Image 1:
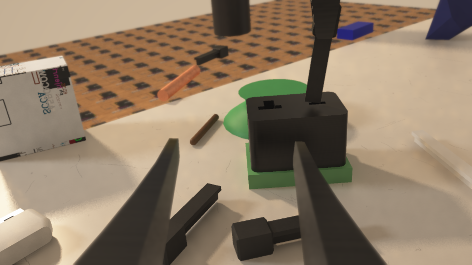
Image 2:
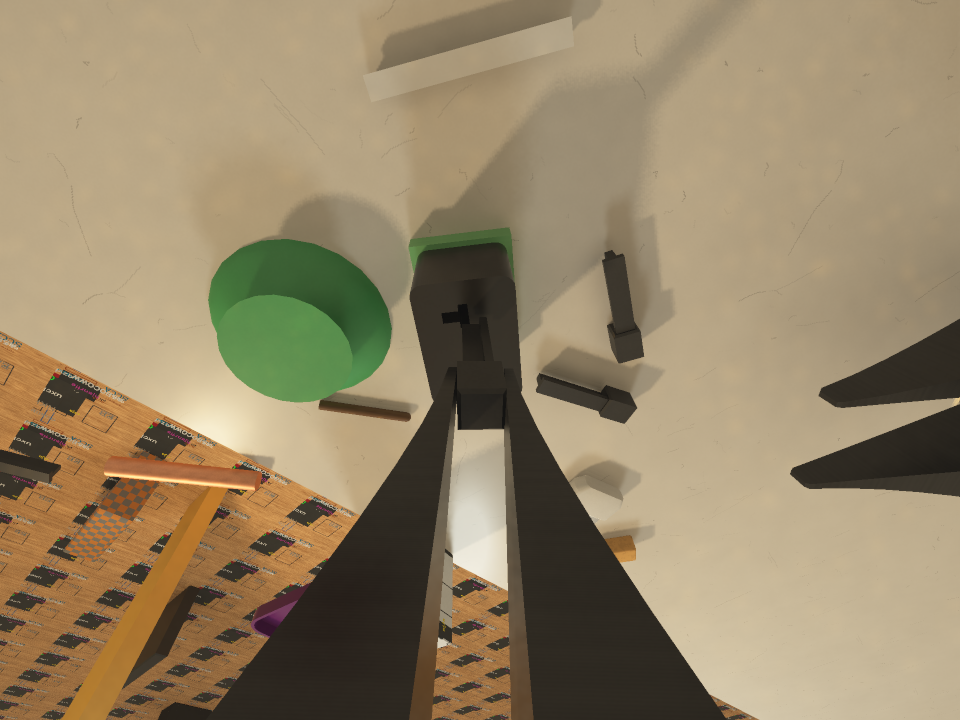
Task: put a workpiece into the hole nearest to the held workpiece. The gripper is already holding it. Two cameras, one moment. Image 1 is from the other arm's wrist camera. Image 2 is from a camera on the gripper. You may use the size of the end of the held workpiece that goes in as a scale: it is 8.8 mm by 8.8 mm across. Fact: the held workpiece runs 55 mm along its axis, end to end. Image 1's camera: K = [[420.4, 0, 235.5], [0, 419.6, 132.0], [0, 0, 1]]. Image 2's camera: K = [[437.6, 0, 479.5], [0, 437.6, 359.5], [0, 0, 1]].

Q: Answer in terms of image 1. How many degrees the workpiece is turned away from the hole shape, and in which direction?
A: 7° clockwise
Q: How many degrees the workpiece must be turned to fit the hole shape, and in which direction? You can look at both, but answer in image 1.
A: 7° counterclockwise
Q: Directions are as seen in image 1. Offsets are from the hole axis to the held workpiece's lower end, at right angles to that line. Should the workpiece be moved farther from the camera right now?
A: Yes
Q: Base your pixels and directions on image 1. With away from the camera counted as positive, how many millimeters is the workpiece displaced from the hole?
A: -6.9 mm
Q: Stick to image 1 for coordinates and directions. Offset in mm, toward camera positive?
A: 6.9 mm
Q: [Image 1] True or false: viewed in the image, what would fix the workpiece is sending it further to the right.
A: True
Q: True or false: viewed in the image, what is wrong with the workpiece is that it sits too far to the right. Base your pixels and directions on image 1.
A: False
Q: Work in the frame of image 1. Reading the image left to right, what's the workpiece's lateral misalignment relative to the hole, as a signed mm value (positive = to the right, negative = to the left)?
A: -2.3 mm
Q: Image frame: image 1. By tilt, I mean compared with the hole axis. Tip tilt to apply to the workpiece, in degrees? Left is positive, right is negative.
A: -9°
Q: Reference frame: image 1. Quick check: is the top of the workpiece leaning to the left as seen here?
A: No.
